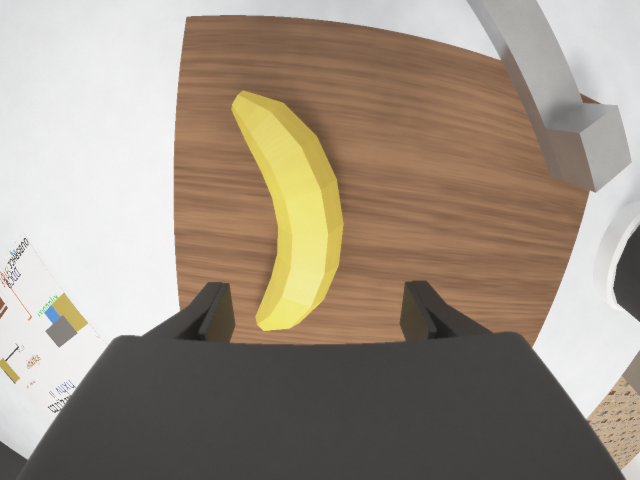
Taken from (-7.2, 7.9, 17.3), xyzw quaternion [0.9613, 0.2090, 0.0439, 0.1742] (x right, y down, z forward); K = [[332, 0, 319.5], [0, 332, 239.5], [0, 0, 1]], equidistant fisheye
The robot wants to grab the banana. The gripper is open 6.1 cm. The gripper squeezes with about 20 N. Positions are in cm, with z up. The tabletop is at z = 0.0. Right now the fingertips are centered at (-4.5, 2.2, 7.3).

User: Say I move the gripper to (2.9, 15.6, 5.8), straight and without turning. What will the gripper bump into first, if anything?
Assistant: Nothing
